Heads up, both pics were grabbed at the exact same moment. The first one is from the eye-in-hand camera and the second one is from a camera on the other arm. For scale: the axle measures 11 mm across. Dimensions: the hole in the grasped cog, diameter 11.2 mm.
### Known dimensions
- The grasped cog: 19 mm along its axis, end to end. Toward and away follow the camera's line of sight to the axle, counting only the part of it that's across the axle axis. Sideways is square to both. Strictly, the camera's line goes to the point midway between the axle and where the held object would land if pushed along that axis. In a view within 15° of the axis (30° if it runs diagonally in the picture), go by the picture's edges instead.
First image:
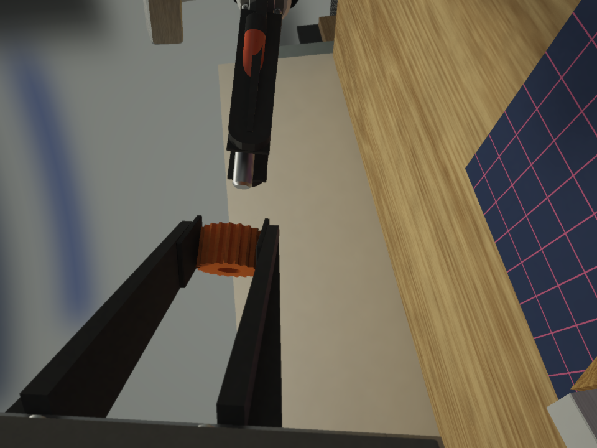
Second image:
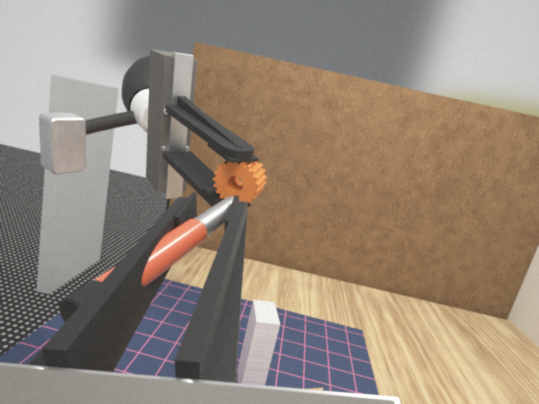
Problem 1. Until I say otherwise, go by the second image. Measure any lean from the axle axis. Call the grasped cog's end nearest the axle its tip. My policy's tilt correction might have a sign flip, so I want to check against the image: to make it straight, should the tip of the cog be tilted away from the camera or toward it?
The tip should be tilted away from the camera.
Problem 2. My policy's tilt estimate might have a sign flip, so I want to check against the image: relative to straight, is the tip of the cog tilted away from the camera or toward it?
The tip is tilted toward the camera.
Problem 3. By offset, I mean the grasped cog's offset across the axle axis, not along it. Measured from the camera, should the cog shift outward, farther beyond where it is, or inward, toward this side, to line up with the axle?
Inward
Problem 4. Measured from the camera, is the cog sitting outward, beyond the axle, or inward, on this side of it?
Outward
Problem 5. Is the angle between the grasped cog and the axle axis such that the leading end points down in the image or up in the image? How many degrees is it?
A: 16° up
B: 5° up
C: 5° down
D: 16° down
C
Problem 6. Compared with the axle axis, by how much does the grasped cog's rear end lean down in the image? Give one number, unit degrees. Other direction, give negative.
-5
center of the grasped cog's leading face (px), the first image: (233, 232)
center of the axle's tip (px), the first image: (242, 187)
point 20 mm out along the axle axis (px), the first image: (239, 222)
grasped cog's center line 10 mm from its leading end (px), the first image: (231, 252)
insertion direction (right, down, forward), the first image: [0.05, -0.98, 0.22]
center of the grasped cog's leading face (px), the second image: (235, 183)
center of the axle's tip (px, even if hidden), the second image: (233, 204)
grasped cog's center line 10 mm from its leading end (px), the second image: (240, 179)
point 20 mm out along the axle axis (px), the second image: (248, 194)
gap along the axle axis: 28 mm
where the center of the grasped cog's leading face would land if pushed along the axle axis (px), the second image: (213, 197)
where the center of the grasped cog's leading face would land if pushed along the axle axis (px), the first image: (238, 178)
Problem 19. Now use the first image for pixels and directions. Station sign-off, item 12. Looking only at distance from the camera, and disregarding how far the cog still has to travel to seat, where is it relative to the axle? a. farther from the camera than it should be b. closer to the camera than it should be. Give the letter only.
b
